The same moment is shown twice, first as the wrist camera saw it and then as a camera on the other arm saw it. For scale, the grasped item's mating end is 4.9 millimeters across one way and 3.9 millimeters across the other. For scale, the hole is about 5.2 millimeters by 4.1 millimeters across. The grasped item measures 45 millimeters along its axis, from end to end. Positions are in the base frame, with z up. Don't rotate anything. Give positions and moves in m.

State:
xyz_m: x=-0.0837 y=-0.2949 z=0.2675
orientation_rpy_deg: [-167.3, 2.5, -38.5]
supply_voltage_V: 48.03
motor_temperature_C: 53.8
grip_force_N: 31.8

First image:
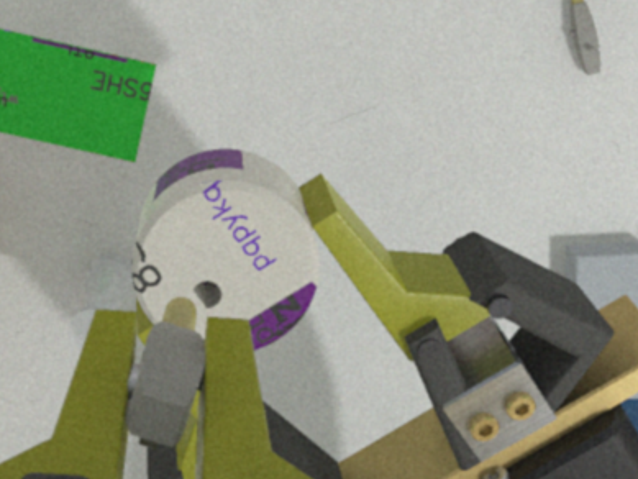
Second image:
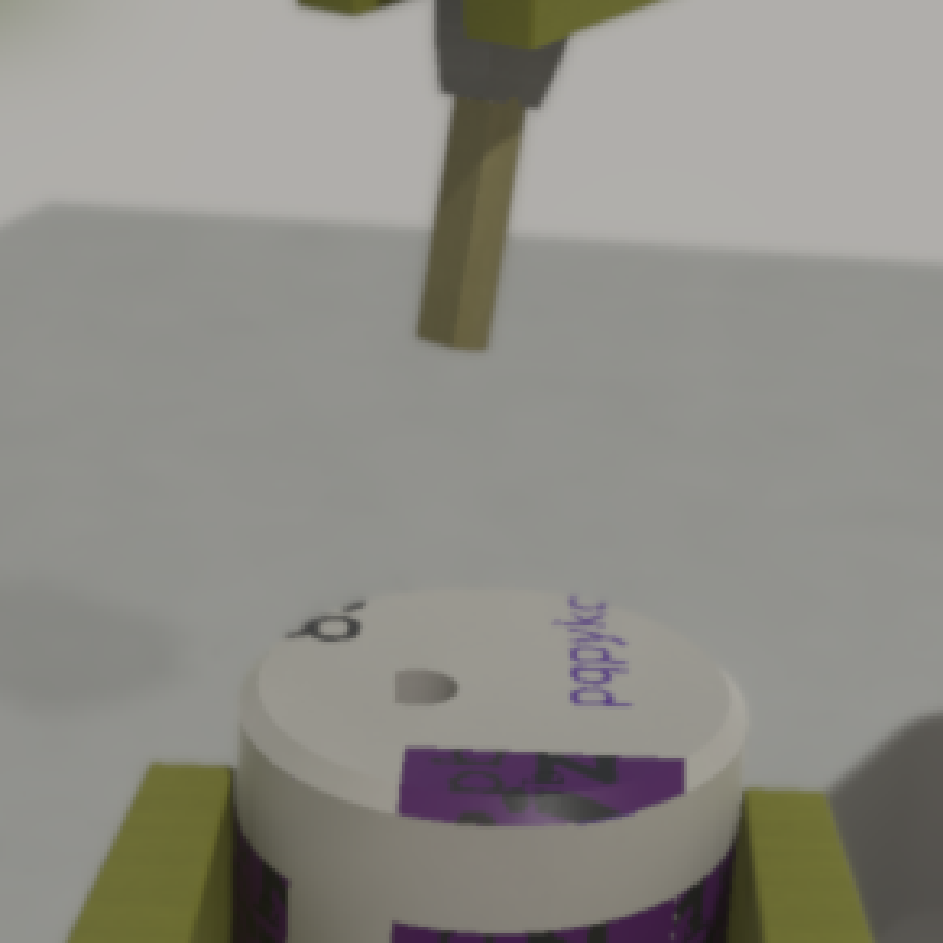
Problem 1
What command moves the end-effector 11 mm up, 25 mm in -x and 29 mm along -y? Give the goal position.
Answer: x=-0.1087 y=-0.3239 z=0.2785
